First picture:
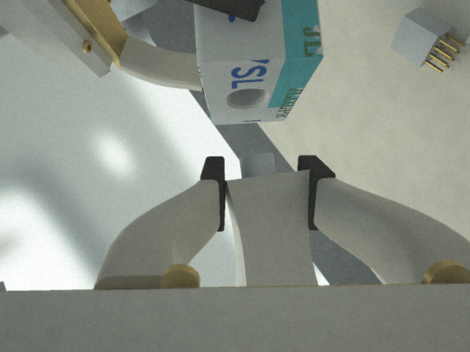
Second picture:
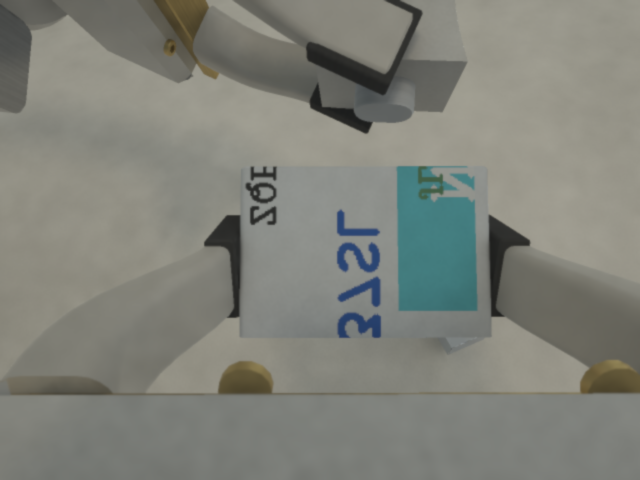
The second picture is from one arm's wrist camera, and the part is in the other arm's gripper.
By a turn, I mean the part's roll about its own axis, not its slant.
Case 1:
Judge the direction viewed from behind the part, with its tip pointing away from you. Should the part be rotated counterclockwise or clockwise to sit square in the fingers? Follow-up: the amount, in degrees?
5.5 degrees counterclockwise
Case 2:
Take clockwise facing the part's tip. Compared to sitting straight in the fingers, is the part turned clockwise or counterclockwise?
Counterclockwise
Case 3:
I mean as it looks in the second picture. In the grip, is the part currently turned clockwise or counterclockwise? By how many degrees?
5.5 degrees counterclockwise
